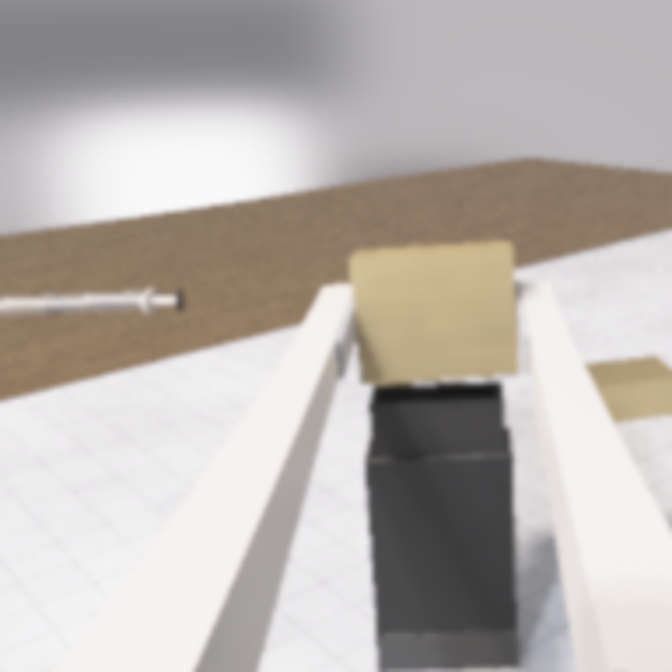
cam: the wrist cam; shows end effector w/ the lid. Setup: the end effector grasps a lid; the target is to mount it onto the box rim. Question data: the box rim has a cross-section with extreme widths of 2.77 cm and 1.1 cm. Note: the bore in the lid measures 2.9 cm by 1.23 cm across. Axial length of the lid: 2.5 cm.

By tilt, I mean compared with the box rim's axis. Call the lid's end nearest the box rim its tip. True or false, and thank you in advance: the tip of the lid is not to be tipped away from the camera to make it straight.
False
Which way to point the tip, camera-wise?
Away from the camera.
